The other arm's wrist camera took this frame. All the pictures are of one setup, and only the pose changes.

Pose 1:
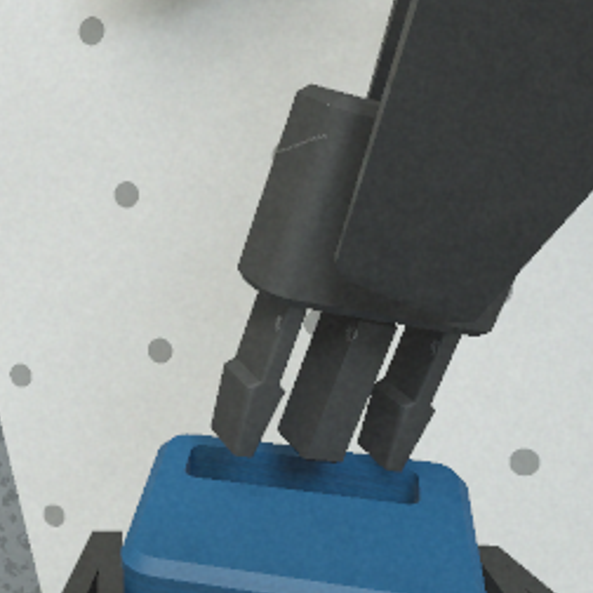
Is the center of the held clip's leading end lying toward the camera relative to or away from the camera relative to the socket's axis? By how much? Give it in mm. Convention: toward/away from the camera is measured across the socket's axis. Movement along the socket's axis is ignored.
0 mm

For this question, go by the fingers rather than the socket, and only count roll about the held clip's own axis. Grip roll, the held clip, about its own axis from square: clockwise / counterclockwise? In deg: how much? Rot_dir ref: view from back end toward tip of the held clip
counterclockwise, 31°

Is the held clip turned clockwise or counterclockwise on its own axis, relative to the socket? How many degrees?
counterclockwise, 32°
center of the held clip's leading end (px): (307, 449)
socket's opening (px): (300, 473)
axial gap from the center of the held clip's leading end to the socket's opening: 3 mm

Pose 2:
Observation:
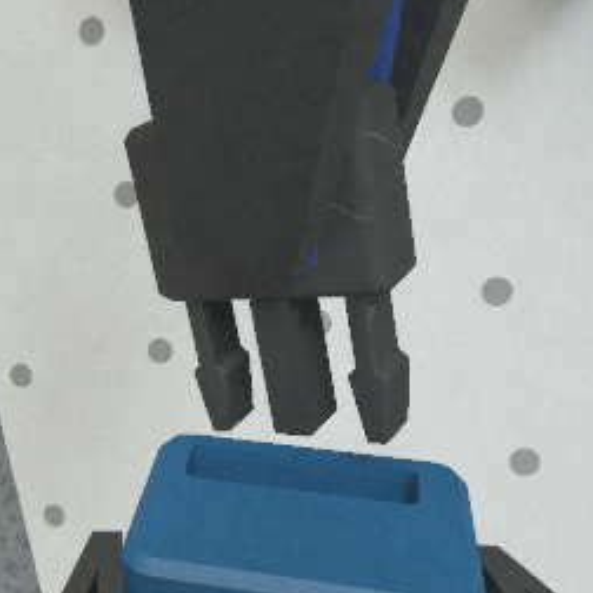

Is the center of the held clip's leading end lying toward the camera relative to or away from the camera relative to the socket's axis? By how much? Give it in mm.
away, 6 mm

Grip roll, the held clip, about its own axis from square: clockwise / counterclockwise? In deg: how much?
counterclockwise, 1°

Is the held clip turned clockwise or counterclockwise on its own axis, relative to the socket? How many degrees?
clockwise, 23°
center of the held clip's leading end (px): (306, 424)
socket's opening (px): (300, 473)
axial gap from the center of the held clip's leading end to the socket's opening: 3 mm

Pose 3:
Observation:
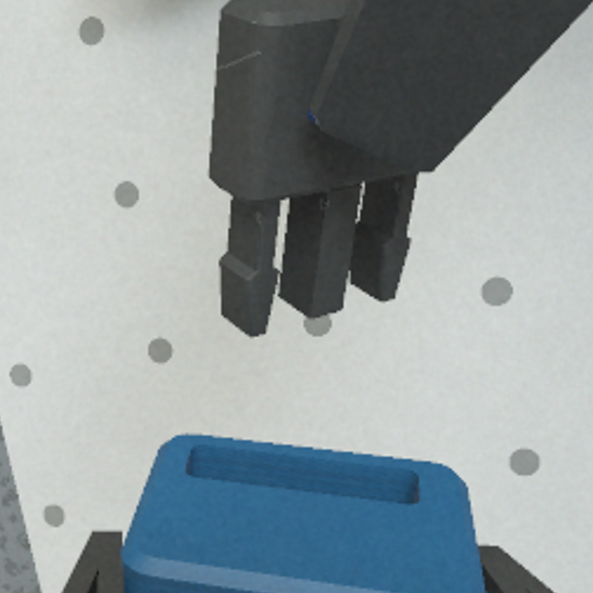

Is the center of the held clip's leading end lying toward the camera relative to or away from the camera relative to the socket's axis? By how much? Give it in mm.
away, 20 mm

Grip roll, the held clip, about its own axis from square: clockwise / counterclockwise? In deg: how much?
counterclockwise, 29°

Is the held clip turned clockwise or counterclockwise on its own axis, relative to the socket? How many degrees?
counterclockwise, 41°
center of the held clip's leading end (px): (309, 306)
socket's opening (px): (300, 473)
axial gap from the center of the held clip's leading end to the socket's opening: 12 mm

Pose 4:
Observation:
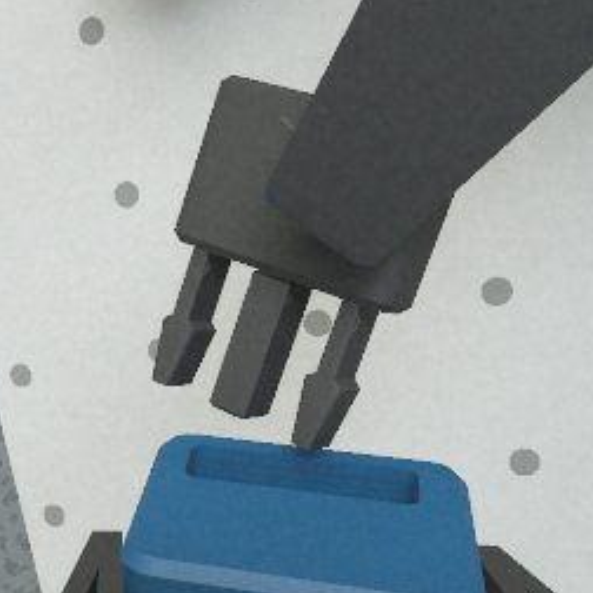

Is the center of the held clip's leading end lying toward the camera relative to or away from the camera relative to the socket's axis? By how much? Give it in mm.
away, 8 mm

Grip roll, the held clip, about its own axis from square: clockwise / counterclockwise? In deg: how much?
clockwise, 25°

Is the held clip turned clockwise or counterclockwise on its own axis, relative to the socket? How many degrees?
clockwise, 25°
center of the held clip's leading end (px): (237, 411)
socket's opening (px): (300, 473)
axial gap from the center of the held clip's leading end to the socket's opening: 3 mm

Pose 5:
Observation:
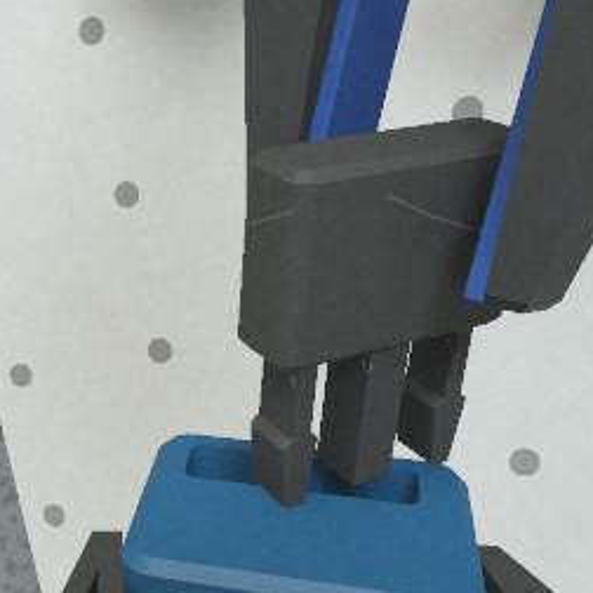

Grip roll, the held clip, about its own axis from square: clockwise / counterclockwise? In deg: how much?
clockwise, 28°

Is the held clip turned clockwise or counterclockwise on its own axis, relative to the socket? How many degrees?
counterclockwise, 38°
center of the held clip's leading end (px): (351, 469)
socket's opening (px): (300, 473)
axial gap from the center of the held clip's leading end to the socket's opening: 1 mm

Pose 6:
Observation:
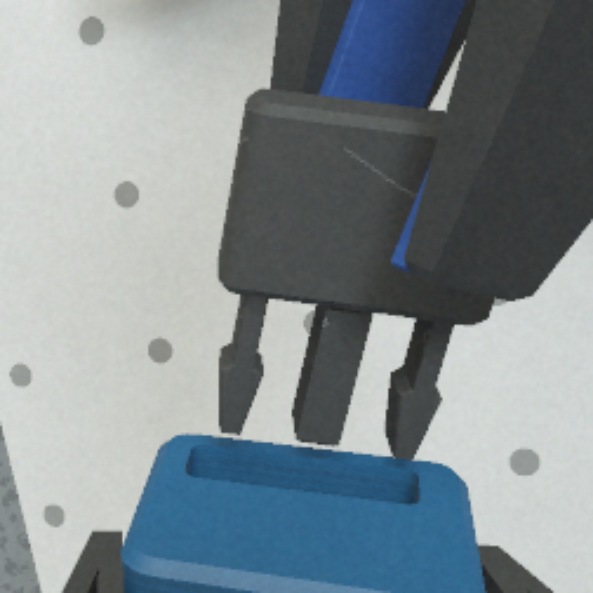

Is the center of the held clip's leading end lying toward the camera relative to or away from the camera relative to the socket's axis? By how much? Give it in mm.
away, 6 mm

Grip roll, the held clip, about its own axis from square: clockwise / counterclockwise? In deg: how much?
clockwise, 29°

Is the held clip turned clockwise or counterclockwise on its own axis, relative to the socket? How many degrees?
counterclockwise, 8°
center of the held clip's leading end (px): (313, 432)
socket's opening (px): (300, 473)
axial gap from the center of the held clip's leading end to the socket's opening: 2 mm

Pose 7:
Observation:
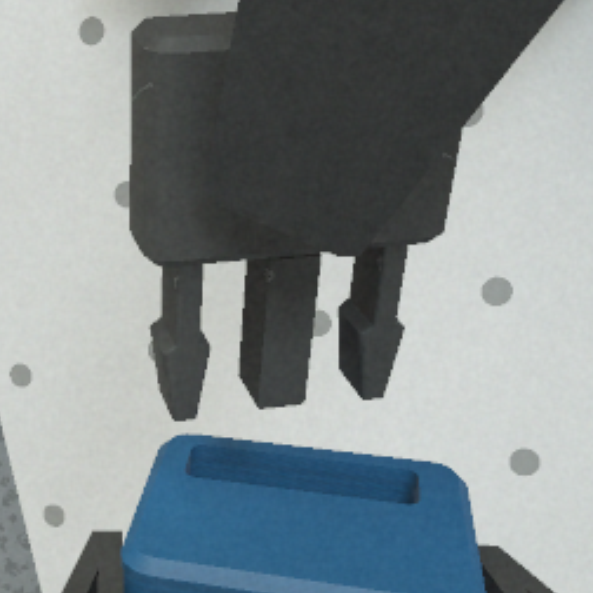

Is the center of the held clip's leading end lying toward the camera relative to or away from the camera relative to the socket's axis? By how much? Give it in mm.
toward, 6 mm

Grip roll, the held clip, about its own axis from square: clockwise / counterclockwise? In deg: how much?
counterclockwise, 30°

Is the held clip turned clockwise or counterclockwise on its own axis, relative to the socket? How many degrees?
counterclockwise, 24°
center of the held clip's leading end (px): (270, 392)
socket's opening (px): (300, 473)
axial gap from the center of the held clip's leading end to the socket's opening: 12 mm

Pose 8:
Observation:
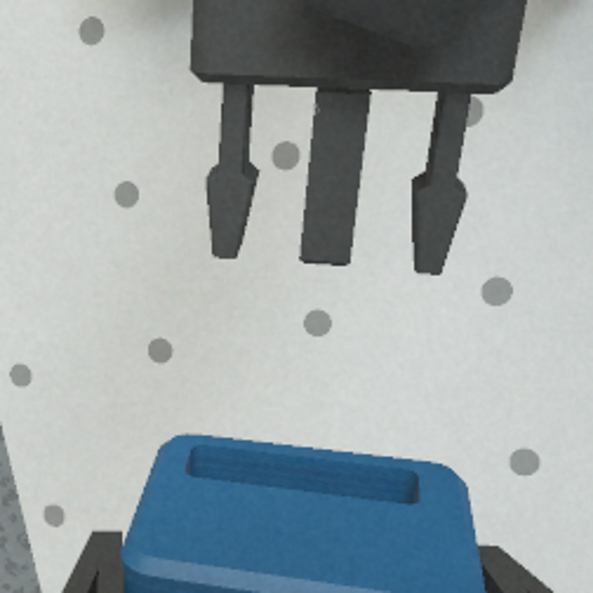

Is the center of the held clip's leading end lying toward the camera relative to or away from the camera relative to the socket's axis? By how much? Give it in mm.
0 mm

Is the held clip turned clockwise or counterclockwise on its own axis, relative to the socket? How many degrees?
0°
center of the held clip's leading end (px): (325, 255)
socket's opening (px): (300, 473)
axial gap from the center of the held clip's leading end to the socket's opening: 25 mm
